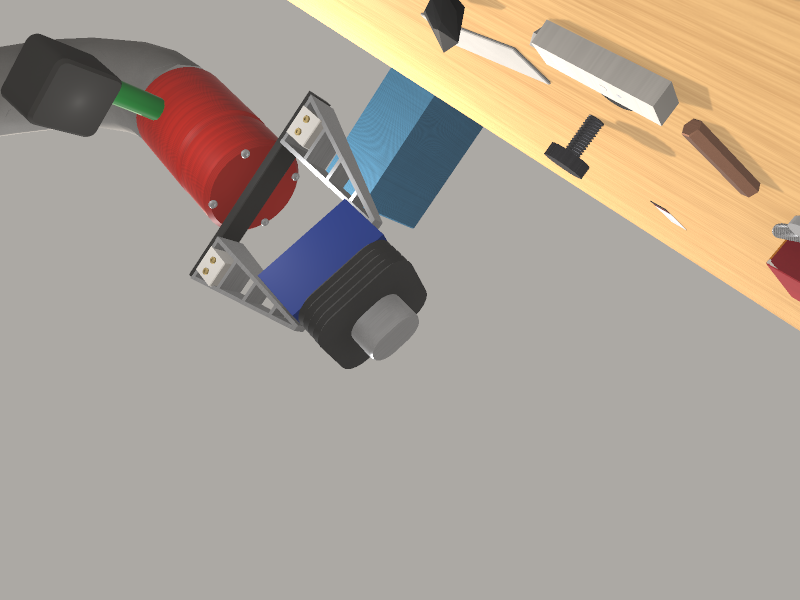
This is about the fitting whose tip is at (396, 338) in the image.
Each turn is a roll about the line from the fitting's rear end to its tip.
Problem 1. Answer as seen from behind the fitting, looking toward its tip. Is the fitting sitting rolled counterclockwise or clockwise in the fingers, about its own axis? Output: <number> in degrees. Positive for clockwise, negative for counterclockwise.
-22

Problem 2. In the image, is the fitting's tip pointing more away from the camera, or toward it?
Toward
